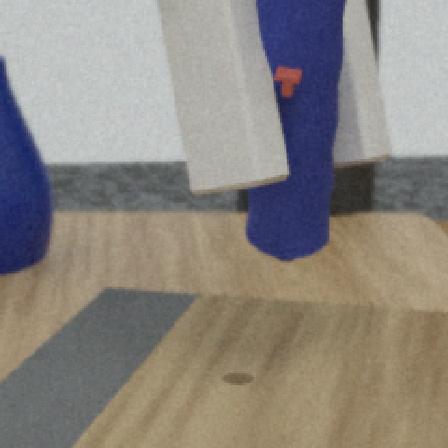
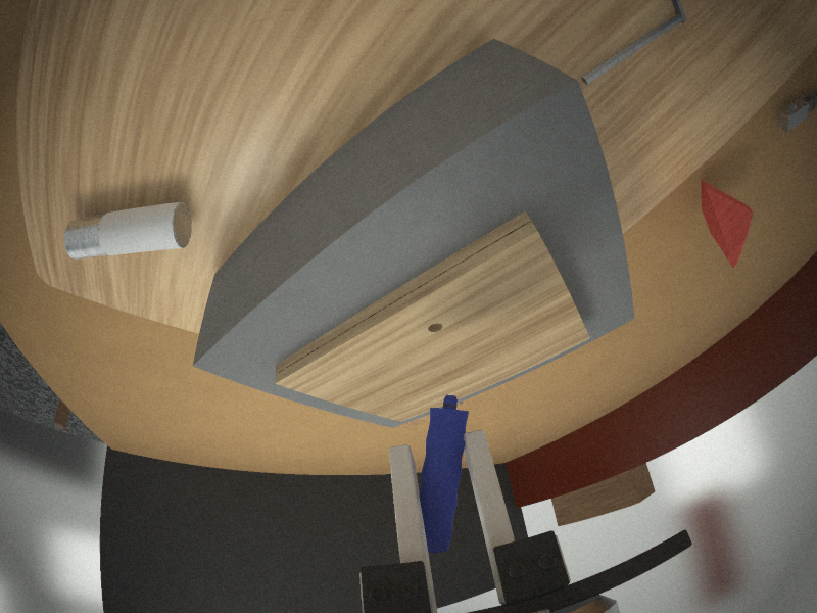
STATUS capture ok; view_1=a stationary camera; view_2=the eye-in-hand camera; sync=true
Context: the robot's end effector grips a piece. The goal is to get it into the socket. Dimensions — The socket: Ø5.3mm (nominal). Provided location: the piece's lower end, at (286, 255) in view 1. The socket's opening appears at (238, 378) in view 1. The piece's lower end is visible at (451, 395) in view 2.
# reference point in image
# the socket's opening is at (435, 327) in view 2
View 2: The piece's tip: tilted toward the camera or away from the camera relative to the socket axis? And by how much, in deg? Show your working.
If it were straight, the piece would be seen about 70° from end-on
It's seen about 85° from end-on
Its tail end leans 85 - 70 = 15° away from the camera, so its tip points toward the camera
Answer: Toward, 15°
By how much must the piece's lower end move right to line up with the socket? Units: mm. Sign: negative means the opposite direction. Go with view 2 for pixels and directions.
0.0
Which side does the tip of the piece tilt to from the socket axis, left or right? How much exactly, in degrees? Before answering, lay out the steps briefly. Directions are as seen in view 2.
Tip at (451, 395)
50 mm back along its center line: (432, 536)
If it were straight, that would be at (482, 542)
The difference has a component of 51.1 px left
At about 3.17 px/mm, that's 51.1 / 3.17 = 16.1 mm
Its tail end leans asin(16.1 / 50) = 19° that way, so its tip points right
Answer: Right, 19°
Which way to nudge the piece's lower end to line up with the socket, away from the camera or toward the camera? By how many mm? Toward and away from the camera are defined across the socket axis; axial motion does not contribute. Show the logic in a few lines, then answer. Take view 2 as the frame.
View 2: tip at (451, 395), socket at (435, 327)
View 1: tip at (286, 255), socket at (238, 378)
Let g be the gap along the axis, d the offset away from view 2's camera, and s the offset to the right in view 2
s ≈ 0.0 mm
In view 2 it looks 23.7 mm out along the axis: 0.85 g + 0.53 d = 23.7
In view 1 it looks 19.1 mm out along the axis: 0.94 g - 0.21 d + 0.28 s = 19.1
Solving: g = 22.3 mm, d = 8.9 mm
Answer: Toward, 8.9 mm
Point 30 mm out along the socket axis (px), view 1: (242, 200)
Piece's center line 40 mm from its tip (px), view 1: (298, 34)
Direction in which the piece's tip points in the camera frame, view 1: [-0.05, 0.84, 0.54]
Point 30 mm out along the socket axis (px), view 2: (453, 408)
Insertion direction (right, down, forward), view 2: [-0.15, -0.79, 0.60]
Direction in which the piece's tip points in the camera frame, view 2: [0.13, -0.94, 0.32]
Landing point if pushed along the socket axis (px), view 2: (438, 340)
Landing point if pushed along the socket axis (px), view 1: (282, 391)
